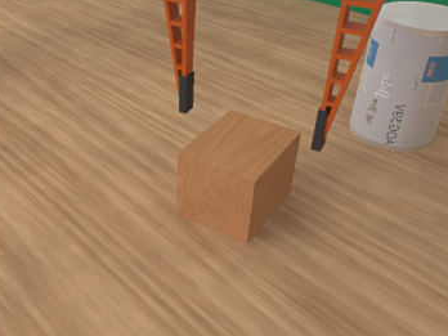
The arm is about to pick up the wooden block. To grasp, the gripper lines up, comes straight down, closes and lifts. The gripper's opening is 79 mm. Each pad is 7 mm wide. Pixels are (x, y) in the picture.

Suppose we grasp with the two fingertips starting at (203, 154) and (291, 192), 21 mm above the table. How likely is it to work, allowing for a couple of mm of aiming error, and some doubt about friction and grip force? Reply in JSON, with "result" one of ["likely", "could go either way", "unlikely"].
{"result": "likely"}
